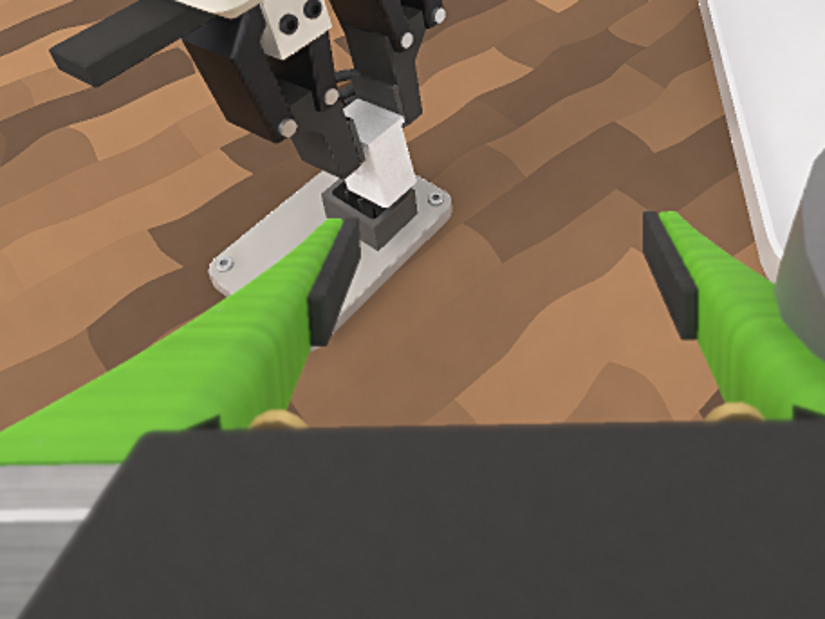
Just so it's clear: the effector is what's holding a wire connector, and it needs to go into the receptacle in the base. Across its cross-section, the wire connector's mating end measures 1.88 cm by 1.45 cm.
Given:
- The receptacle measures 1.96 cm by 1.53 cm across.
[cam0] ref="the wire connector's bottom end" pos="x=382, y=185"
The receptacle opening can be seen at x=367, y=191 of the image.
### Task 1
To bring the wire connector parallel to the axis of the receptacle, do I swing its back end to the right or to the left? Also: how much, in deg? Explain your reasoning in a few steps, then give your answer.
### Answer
Bottom at x=382, y=185
20 mm back along its center line: x=367, y=137
If it were straight, that would be at x=375, y=140
The difference has a component of 6.8 px to the left
At about 3.29 px/mm, that's 6.8 / 3.29 = 2.1 mm
Its back end leans asin(2.1 / 20) = 6° that way, so its bottom points to the right
Answer: 6 deg right
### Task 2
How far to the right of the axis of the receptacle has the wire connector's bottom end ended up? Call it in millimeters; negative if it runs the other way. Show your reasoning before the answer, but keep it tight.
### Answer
Bottom at x=382, y=185, receptacle at x=367, y=191
Gap along the axis ≈ 2.1 mm
Pushed straight in, it lands at x=382, y=189
Its miss has a component of 15.0 px to the right
Scale that way ≈ 3.14 px/mm
Offset = 15.0 / 3.14 = 4.8 mm
Answer: 4.8
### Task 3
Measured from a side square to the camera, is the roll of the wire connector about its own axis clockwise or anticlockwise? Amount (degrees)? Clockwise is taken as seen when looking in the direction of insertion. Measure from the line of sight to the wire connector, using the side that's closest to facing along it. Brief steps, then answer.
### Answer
Across its bottom, its midline runs from x=366, y=199 to x=397, y=171
Square to the camera, that would run from x=360, y=192 to x=403, y=178
So it's rolled about 34° anticlockwise
Answer: 34 deg anticlockwise
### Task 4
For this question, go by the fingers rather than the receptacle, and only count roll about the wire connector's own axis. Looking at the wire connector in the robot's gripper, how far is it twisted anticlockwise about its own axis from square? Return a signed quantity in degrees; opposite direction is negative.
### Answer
-1
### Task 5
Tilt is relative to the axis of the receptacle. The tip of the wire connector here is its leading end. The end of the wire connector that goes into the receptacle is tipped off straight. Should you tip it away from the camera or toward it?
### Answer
away
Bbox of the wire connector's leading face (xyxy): [346, 162, 418, 209]
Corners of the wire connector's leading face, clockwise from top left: x=346, y=189, x=377, y=162, x=418, y=181, x=387, y=209
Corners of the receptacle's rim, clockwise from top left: x=329, y=193, x=362, y=165, x=406, y=190, x=373, y=220
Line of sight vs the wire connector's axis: 50 deg
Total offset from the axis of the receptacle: 4.8 mm
